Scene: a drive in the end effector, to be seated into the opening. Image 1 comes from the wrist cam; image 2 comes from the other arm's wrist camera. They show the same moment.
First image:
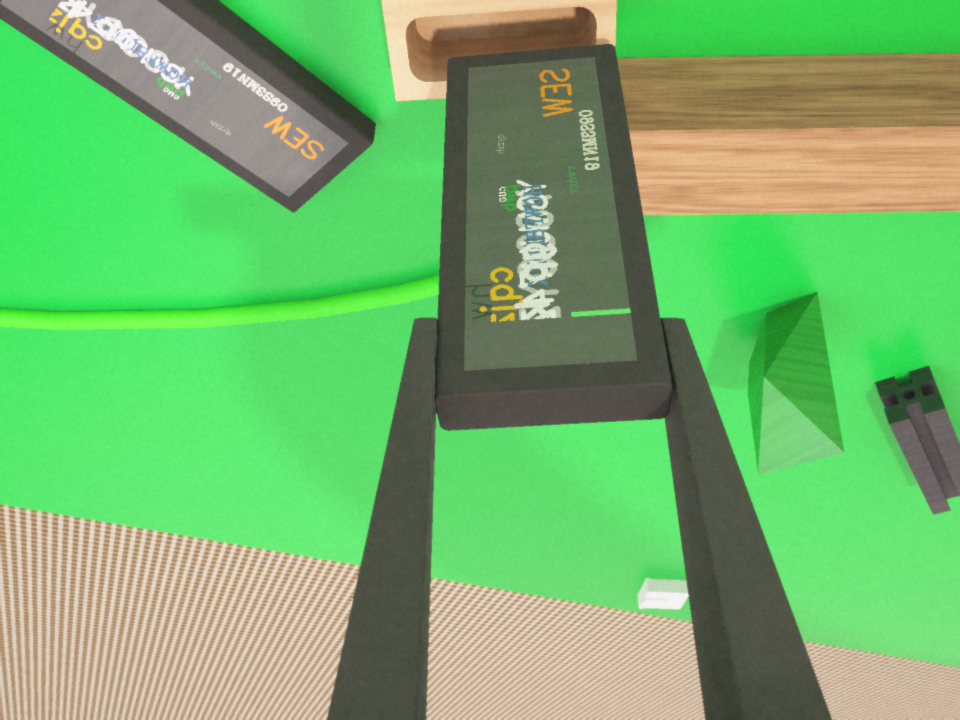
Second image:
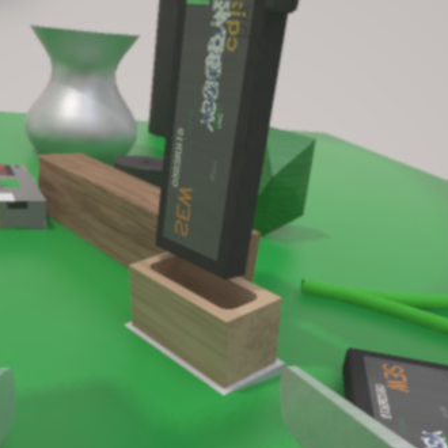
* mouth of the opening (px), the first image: (501, 45)
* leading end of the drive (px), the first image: (531, 69)
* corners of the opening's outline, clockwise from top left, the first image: (403, 18), (597, 5), (596, 72), (411, 83)
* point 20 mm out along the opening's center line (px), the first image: (501, 85)
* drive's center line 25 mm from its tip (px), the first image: (535, 137)
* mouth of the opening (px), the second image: (201, 280)
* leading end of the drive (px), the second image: (197, 259)
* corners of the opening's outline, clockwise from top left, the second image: (145, 265), (178, 254), (262, 297), (227, 312)
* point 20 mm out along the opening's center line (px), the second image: (201, 225)
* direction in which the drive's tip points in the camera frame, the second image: [-0.09, 0.90, 0.43]
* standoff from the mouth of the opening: 4.2 mm
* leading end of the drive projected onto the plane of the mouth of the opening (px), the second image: (197, 270)
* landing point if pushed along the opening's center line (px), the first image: (531, 61)
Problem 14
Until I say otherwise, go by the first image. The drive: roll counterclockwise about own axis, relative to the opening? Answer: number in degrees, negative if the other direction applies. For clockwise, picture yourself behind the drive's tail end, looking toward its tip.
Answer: 1.3
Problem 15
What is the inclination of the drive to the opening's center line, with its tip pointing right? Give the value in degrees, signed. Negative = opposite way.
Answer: -0.5
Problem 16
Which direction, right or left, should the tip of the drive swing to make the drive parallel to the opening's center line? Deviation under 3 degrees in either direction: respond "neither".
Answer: neither
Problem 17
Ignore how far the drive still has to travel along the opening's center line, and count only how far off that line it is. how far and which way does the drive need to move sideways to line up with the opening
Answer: 6.7 mm left
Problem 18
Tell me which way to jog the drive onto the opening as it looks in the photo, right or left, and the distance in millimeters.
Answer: Left, 6.7 millimeters
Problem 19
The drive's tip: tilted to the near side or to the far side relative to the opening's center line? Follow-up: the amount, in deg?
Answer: near side, 8.6 degrees
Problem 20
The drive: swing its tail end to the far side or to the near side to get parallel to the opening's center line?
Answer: near side
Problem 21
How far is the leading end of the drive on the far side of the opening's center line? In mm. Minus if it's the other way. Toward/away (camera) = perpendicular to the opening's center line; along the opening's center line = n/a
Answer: 4.1
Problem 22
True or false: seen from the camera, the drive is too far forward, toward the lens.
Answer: False
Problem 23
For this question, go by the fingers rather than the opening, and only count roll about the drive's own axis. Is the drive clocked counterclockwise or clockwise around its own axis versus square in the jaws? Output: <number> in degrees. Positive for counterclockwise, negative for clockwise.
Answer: 5.5
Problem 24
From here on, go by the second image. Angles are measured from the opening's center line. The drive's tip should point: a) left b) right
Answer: b
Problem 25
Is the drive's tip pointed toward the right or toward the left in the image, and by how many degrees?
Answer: Toward the left, 6.3°
